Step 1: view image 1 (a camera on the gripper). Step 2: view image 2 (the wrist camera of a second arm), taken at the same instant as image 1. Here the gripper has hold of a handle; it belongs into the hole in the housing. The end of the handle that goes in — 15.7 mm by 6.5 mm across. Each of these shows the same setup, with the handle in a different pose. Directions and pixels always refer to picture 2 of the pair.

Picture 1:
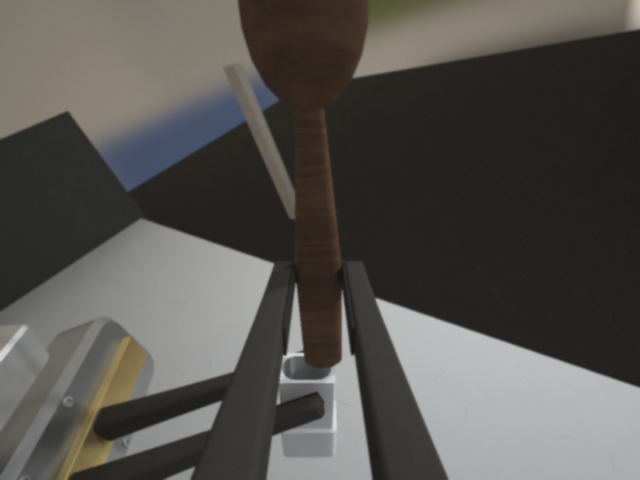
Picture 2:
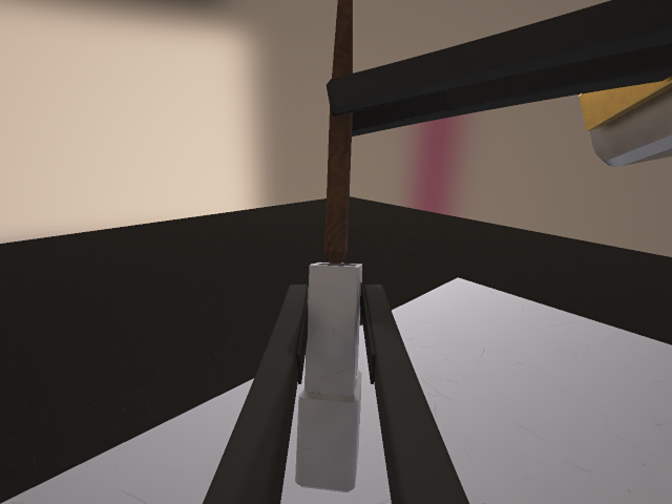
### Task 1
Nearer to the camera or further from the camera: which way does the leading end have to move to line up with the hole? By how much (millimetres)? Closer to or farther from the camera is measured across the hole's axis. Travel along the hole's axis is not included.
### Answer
nearer, 7.1 mm
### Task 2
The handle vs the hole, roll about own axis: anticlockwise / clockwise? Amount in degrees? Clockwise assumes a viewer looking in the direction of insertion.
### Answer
0°
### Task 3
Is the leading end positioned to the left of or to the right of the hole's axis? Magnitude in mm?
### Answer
left, 0.8 mm

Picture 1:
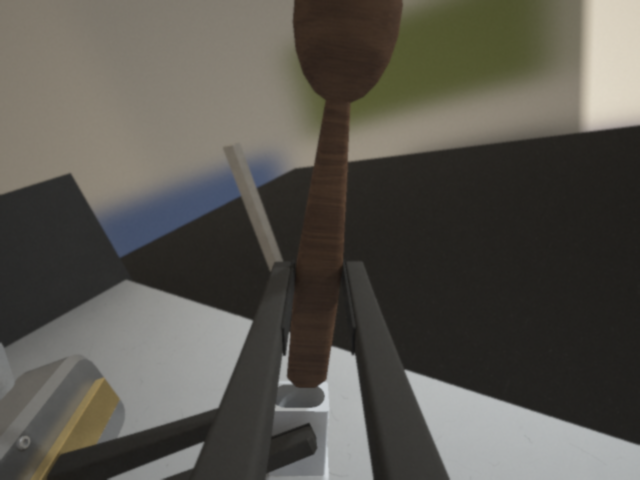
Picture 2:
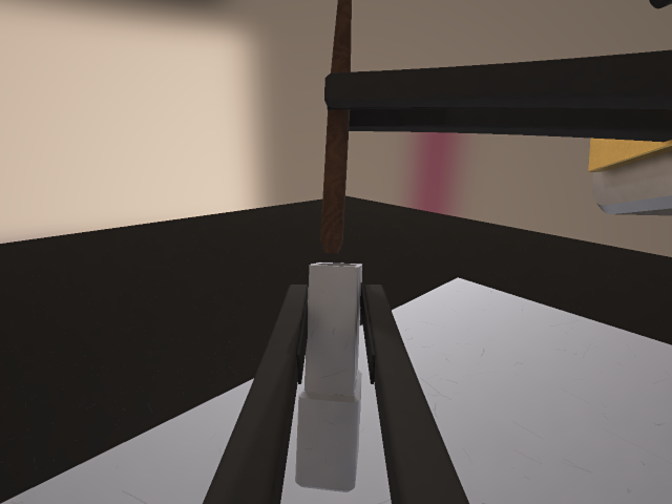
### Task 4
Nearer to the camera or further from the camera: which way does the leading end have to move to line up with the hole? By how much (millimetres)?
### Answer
nearer, 3.1 mm
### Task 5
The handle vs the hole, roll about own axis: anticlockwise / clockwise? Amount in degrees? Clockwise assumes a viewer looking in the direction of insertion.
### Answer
anticlockwise, 2°
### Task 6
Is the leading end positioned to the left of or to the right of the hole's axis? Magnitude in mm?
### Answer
left, 2.3 mm

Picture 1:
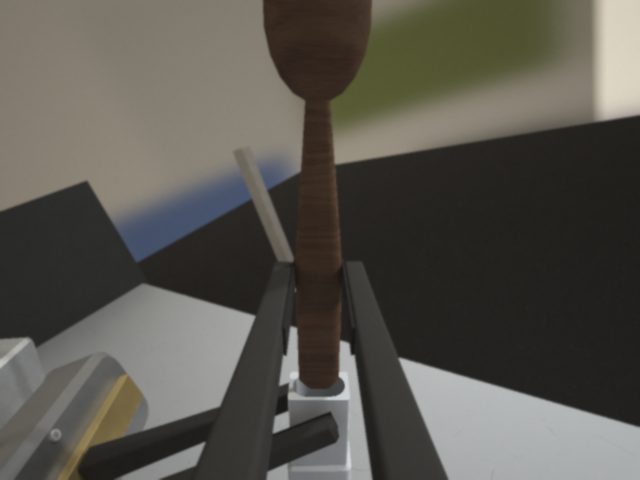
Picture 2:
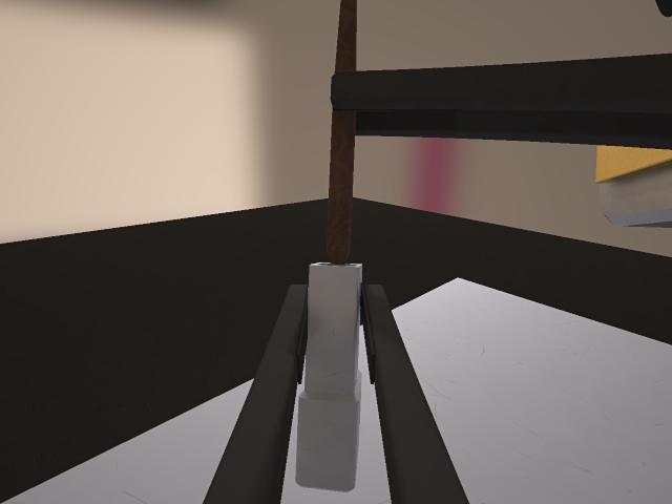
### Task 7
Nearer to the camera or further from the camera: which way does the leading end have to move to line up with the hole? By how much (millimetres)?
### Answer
0.0 mm
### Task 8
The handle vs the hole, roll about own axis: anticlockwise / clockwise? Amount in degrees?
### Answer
0°
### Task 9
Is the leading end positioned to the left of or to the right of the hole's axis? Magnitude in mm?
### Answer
0.0 mm

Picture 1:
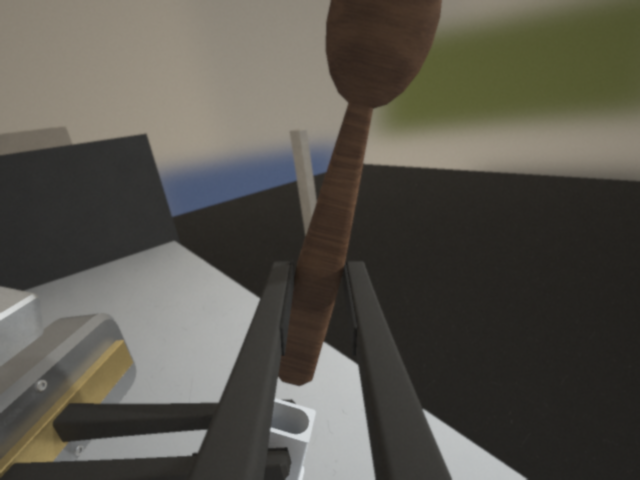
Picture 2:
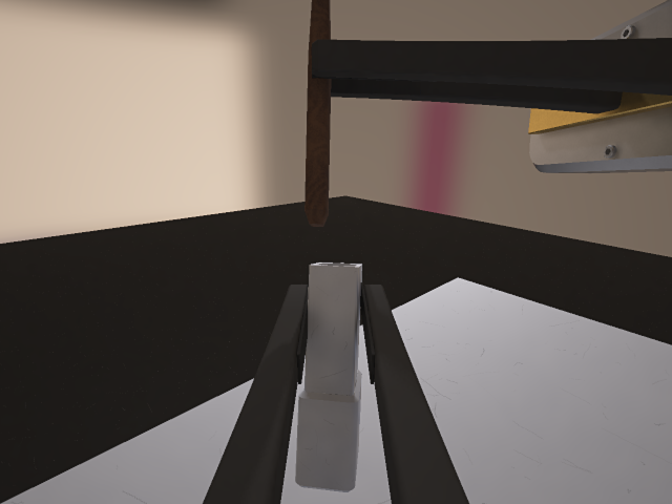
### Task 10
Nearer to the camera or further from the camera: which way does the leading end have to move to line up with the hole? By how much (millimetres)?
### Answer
nearer, 0.6 mm
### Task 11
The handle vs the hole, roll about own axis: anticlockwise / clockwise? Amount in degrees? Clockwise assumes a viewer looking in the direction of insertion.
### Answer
anticlockwise, 4°
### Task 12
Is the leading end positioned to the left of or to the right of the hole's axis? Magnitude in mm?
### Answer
left, 7.2 mm
